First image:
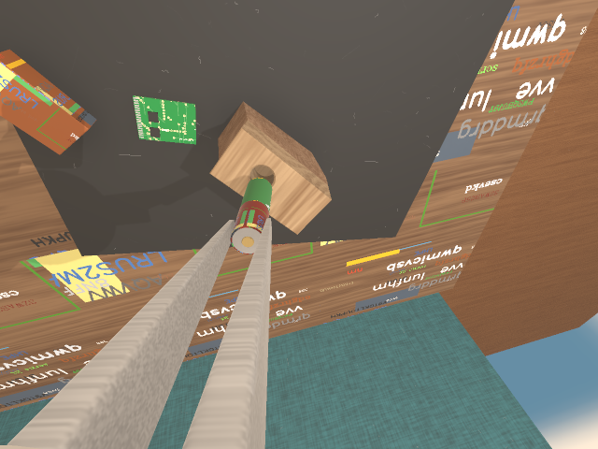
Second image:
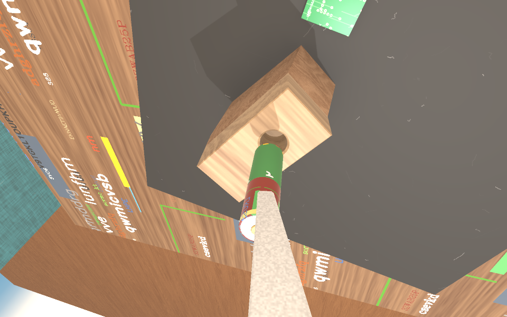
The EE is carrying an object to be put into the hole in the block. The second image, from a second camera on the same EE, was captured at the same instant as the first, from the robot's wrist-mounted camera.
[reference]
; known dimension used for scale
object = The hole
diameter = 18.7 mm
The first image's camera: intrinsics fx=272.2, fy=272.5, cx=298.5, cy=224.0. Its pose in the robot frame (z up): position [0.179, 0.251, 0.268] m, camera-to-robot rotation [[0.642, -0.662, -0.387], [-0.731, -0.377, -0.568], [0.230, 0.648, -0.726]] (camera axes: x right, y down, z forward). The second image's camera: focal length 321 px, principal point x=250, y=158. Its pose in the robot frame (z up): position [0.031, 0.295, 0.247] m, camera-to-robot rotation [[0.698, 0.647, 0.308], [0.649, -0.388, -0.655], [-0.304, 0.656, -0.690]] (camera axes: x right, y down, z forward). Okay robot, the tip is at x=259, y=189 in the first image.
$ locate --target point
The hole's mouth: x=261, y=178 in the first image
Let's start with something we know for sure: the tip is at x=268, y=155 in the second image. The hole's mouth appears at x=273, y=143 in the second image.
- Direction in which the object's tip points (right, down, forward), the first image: [-0.03, -0.53, 0.85]
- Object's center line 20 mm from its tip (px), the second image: x=266, y=173
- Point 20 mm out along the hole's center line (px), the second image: x=272, y=159
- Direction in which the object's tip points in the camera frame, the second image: [0.13, -0.53, 0.84]
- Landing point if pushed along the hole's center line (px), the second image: x=270, y=143
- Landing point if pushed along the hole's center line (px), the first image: x=262, y=180
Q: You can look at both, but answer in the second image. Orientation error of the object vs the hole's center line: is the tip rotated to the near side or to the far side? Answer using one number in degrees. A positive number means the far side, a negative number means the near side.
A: -1.1
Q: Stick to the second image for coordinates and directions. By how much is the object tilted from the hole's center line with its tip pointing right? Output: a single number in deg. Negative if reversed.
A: 1.2
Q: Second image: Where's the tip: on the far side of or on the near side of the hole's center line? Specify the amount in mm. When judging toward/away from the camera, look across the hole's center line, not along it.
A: 0.0 mm
